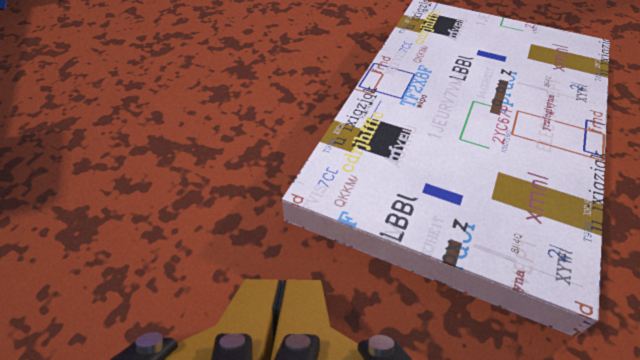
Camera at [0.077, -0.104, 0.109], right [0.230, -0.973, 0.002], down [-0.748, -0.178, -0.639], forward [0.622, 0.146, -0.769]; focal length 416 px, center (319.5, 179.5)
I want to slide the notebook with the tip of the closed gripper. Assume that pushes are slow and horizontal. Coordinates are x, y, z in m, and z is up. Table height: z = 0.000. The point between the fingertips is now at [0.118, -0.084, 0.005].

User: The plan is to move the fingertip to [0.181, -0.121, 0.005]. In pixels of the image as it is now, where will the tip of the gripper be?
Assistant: [437, 154]

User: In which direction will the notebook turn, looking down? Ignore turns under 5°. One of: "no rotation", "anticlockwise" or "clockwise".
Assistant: no rotation

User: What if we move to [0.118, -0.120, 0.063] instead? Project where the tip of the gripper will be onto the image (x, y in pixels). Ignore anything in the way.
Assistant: [498, 190]

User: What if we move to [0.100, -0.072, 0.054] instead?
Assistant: [147, 259]
